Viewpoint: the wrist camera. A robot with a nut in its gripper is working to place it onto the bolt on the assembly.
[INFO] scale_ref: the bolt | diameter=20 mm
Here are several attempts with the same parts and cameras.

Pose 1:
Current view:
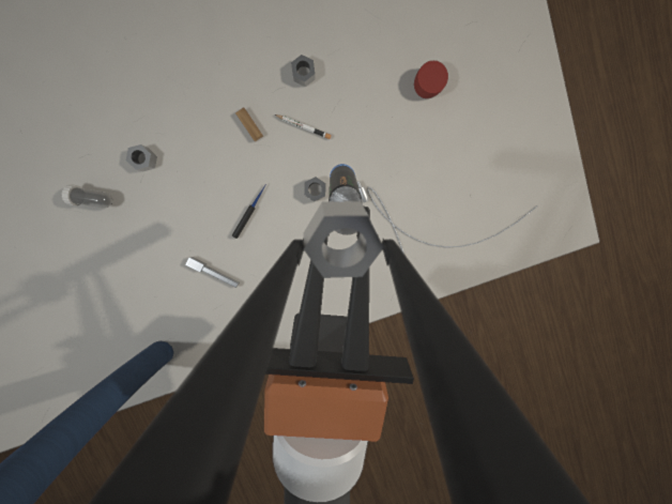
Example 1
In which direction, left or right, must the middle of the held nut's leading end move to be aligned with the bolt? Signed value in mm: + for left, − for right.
-4.2
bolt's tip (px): [347, 219]

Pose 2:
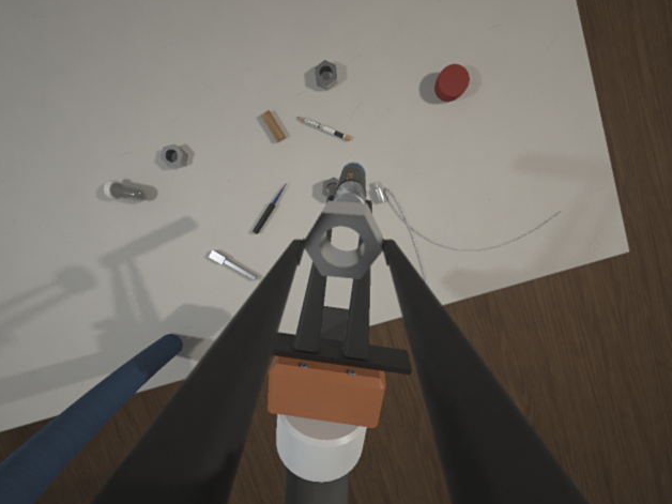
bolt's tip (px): [348, 210]

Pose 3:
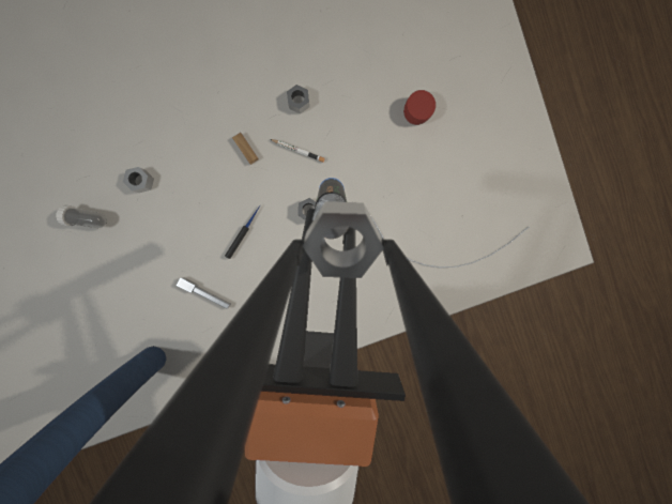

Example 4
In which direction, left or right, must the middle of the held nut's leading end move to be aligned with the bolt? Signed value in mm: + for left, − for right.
5.8
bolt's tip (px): [331, 222]

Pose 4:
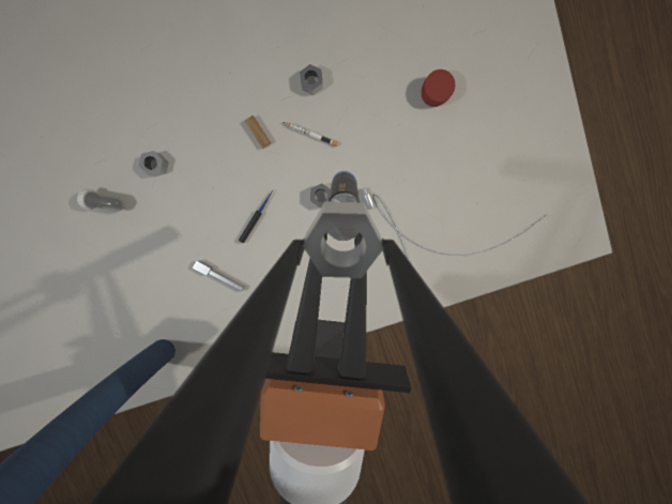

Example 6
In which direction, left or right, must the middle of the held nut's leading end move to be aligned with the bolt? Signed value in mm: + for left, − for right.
0.0
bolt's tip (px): [343, 225]

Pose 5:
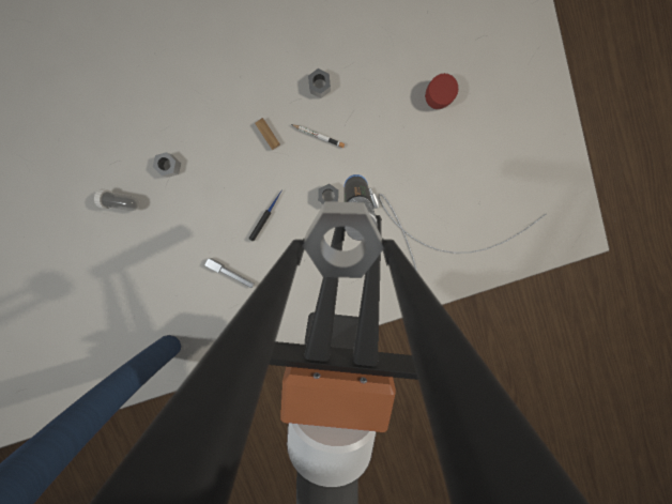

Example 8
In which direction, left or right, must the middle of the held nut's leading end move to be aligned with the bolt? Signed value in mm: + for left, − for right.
-9.9
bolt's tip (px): [361, 226]

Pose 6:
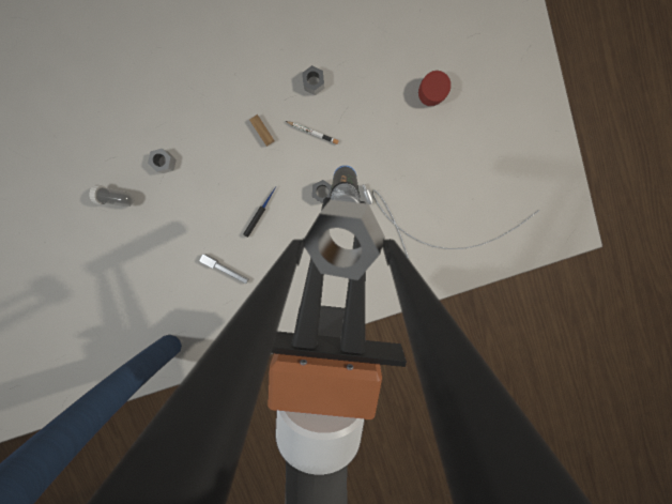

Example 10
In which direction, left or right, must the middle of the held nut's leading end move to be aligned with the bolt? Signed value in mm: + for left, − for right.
2.0
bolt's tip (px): [344, 211]

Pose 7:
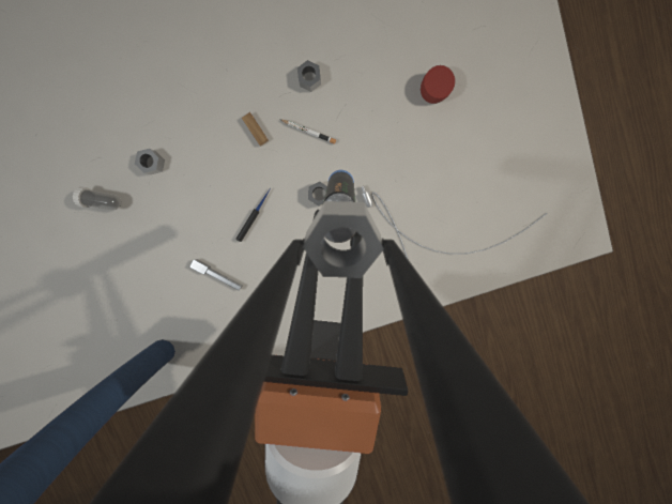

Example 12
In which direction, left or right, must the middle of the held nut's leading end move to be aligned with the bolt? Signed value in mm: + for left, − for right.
2.7
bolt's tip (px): [338, 226]

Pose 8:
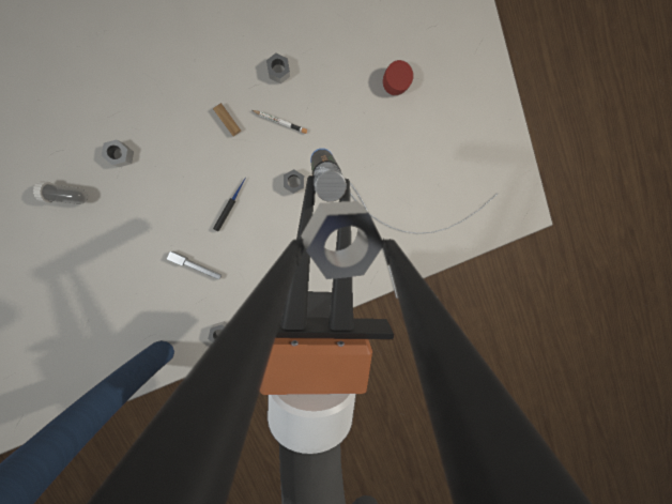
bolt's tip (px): [330, 186]
